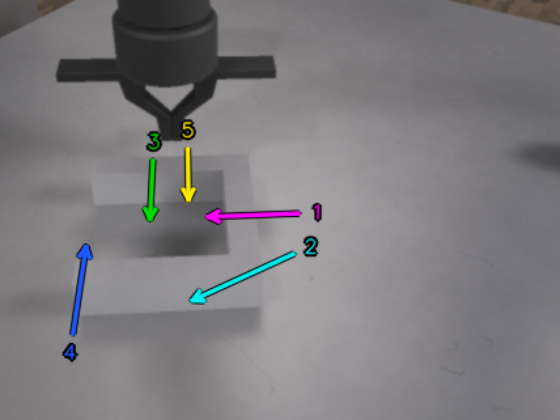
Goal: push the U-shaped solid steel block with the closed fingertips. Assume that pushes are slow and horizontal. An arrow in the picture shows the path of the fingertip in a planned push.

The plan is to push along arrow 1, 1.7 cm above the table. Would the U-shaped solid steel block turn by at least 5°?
No.
